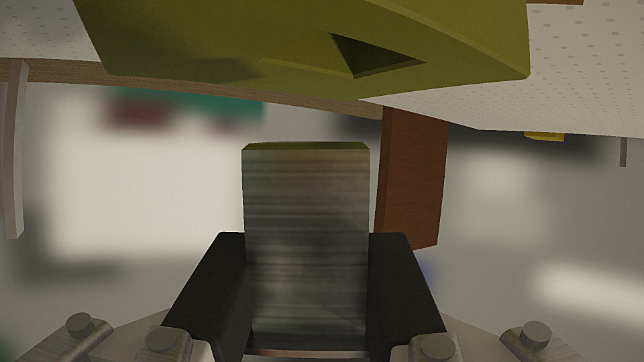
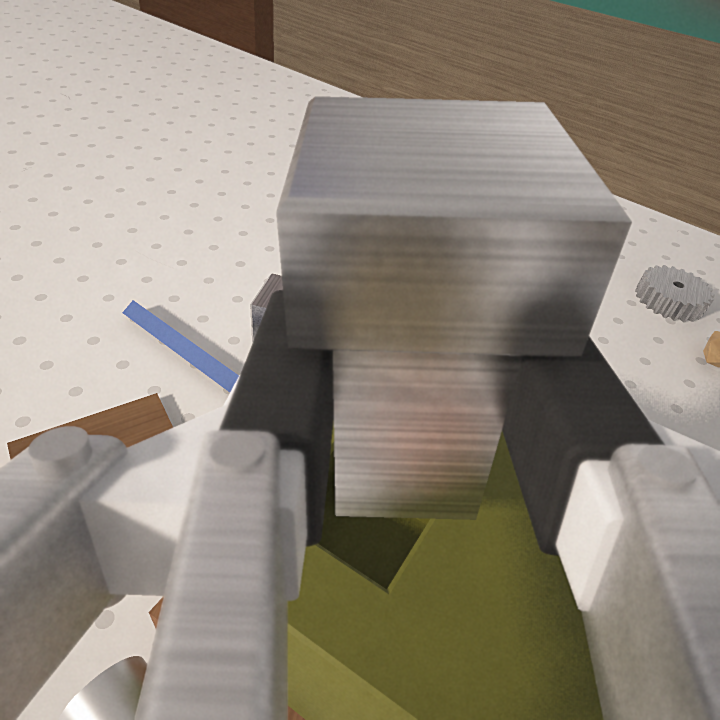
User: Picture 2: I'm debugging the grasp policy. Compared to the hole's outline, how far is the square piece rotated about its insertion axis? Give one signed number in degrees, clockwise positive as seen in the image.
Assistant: -31°

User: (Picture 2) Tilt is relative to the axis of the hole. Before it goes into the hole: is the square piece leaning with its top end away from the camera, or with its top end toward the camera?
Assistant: away

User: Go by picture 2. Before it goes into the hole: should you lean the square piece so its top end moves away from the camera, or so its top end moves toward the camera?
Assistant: toward

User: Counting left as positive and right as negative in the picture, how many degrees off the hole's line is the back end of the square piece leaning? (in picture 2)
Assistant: 5°

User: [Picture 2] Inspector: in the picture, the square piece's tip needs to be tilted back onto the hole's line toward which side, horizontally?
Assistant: Left

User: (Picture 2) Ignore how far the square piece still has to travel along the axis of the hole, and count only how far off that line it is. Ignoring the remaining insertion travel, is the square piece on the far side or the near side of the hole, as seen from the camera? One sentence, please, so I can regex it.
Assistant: It is on the near side.

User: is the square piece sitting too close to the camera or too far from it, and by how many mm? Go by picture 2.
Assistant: too close to the camera, 3 mm

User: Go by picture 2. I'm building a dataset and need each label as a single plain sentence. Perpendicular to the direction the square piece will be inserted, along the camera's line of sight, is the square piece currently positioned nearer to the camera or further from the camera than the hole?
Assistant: It is positioned nearer to the camera.

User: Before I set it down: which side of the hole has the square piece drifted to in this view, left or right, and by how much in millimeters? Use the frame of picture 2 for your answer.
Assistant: Right, 6 millimeters
